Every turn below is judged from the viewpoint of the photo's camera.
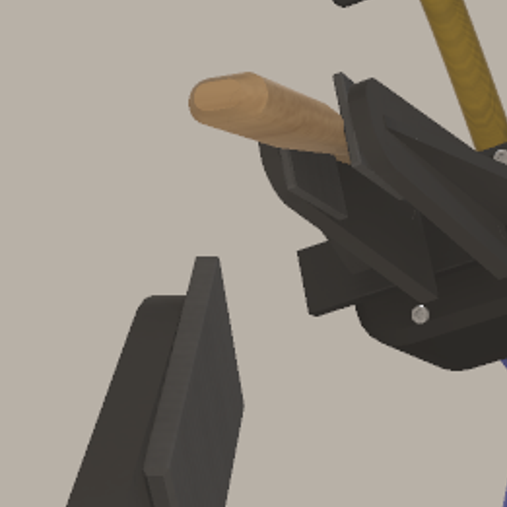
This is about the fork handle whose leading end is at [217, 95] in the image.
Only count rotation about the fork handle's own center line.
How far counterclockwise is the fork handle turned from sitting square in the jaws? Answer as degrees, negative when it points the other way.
-11
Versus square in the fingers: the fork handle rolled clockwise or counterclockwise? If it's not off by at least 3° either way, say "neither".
clockwise
